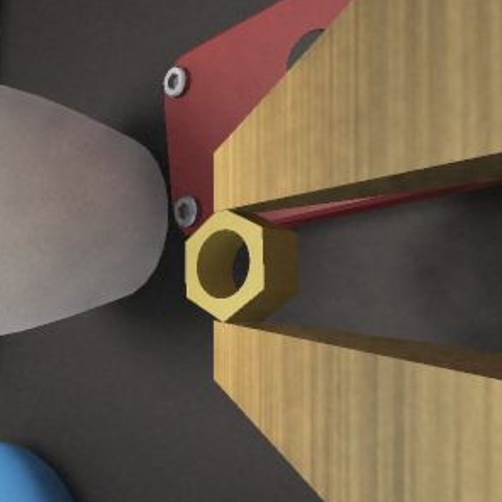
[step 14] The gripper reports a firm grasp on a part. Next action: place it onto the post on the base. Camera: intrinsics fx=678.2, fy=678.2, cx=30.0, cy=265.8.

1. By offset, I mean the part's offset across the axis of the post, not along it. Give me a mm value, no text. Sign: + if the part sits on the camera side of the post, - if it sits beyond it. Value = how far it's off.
-2.1
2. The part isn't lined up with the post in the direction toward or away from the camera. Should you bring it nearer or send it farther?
Nearer
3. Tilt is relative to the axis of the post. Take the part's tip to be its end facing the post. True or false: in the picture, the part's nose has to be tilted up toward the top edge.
True
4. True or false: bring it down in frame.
False
